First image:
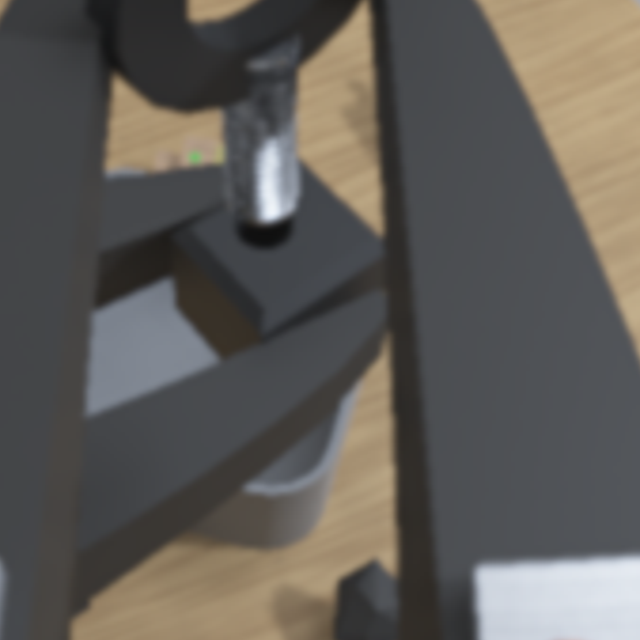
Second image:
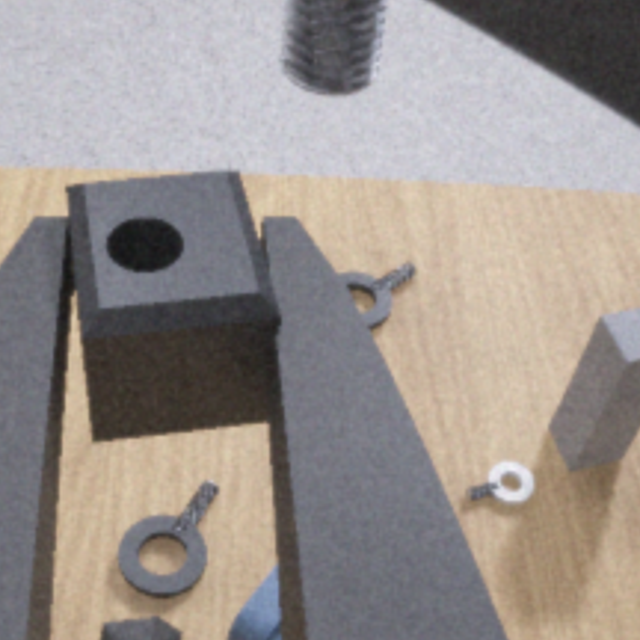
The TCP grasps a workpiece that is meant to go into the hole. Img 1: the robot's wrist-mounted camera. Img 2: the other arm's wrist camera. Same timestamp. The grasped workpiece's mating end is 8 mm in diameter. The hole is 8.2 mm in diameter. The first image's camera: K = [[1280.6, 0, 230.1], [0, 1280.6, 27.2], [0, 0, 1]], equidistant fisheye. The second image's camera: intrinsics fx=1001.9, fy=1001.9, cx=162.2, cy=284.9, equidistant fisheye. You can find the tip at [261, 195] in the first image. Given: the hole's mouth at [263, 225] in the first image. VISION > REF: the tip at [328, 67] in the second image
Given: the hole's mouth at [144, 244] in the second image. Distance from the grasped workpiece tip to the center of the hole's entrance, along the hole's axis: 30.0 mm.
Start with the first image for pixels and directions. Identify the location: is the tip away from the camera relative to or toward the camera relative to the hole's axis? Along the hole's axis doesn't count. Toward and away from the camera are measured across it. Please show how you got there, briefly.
The first image: tip at [261, 195], hole at [263, 225]
The second image: tip at [328, 67], hole at [144, 244]
Let g be the gap along the axis, d the offset away from the first image's camera, and s the offset to the right in the first image
s ≈ -0.5 mm
In the first image it looks 3.2 mm out along the axis: 0.59 g + 0.81 d = 3.2
In the second image it looks 14.5 mm across the axis (right is positive): -0.84 d + 0.55 s = 14.5
Solving: g = 29.6 mm, d = -17.6 mm
So: Toward
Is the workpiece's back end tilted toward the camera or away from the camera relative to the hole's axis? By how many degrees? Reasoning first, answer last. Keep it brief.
If it were straight, the workpiece would be seen about 37° from end-on
It's seen about 37° from end-on
Its back end leans 37 - 37 = 0°
So: 0 deg
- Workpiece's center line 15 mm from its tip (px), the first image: [259, 104]
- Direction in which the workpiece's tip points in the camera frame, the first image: [0.03, 0.70, 0.71]
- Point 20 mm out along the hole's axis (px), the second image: [143, 91]
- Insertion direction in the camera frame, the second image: [0.00, 0.67, 0.74]
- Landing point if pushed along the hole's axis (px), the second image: [292, 315]
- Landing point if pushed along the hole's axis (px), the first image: [255, 336]
